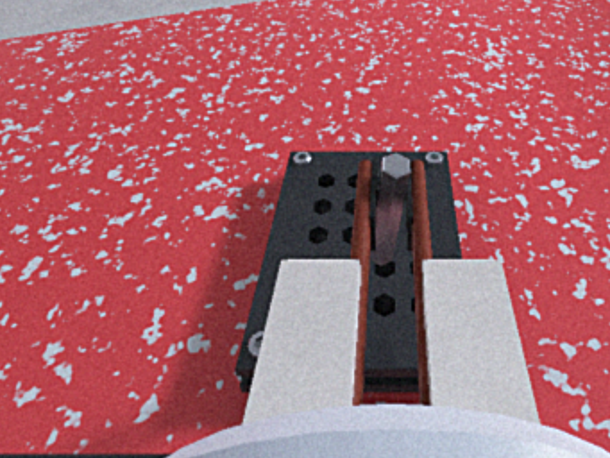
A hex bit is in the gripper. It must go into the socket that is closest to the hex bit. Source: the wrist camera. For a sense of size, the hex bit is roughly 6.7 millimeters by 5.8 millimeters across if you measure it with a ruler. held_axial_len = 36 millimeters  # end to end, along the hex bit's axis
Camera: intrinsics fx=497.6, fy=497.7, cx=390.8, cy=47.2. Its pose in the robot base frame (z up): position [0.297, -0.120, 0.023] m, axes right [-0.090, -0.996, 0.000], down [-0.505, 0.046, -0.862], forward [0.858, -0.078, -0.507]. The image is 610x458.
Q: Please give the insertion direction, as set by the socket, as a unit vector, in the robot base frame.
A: [0.00, 0.00, -1.00]
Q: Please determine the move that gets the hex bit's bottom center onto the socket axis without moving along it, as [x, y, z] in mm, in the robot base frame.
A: [0.0, -0.8, 0.0]
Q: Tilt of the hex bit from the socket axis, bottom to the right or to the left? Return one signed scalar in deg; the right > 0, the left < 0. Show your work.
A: Bottom at (380, 254)
30 mm back along its center line: (393, 180)
If it were straight, that would be at (379, 167)
The difference has a component of 14.3 px to the right
At about 4.52 px/mm, that's 14.3 / 4.52 = 3.2 mm
Its back end leans asin(3.2 / 30) = 6° that way, so its bottom points to the left
Answer: -6
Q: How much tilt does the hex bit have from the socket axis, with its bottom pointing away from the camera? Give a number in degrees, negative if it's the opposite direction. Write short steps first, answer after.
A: If it were straight, the hex bit would be seen about 37° from end-on
It's seen about 30° from end-on
Its back end leans 37 - 30 = 7° nearer to the camera, so its bottom points further from the camera
Answer: +7
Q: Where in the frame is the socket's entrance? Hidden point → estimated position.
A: (384, 304)
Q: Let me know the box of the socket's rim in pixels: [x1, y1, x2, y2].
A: [372, 293, 395, 316]
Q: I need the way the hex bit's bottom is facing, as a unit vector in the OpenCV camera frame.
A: [-0.11, 0.79, 0.60]
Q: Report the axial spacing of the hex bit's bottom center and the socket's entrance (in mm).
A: 21.6 mm
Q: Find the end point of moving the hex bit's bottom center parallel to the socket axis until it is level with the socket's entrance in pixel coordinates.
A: (381, 305)
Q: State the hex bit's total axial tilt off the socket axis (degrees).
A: 9 deg
